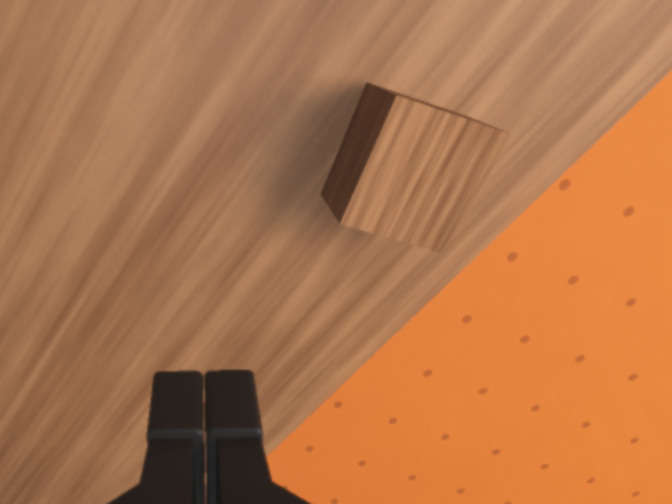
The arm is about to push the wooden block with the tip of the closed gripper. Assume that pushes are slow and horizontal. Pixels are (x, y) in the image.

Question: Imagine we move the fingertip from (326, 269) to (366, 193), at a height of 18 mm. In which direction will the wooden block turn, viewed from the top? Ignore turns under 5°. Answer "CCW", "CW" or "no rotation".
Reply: CW
